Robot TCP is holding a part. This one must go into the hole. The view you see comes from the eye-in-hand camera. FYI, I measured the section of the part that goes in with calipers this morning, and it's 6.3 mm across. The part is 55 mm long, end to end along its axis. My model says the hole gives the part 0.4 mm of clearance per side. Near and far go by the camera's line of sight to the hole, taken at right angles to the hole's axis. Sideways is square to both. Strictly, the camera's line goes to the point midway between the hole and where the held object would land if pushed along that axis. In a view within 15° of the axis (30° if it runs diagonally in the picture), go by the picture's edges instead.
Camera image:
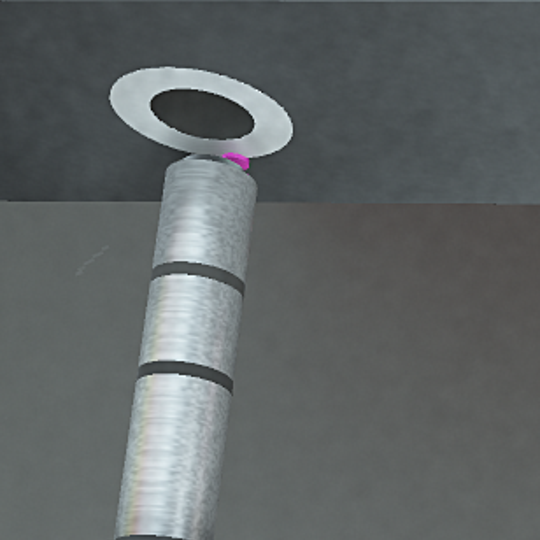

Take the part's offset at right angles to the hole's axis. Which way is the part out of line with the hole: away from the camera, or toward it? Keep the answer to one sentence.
It is out of line away from the camera.
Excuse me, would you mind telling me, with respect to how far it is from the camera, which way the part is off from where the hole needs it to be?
Too far from the camera
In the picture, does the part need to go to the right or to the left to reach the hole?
It needs to go to the left.
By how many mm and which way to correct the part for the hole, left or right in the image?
1 mm left
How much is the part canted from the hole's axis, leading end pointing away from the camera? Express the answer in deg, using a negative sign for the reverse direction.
0
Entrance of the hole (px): [203, 114]
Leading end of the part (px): [213, 169]
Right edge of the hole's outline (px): [254, 125]
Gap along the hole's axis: 2 mm
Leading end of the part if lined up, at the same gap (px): [199, 143]
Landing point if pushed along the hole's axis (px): [217, 141]
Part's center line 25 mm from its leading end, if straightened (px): [170, 491]
